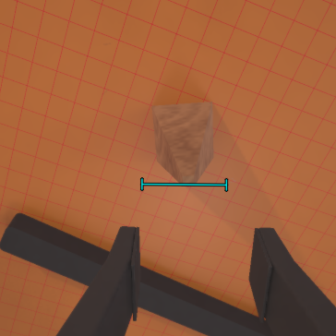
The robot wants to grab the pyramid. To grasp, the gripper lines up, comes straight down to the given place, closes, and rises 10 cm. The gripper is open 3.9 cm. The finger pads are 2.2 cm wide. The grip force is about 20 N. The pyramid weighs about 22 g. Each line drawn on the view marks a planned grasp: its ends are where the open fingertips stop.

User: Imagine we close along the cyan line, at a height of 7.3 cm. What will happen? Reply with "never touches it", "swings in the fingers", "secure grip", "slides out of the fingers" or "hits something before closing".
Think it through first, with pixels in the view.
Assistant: Open fingertips: (142, 184) and (226, 184)
Way in: clear.
Between the pads: nothing. They close 0.4 cm short of it.
Answer: never touches it
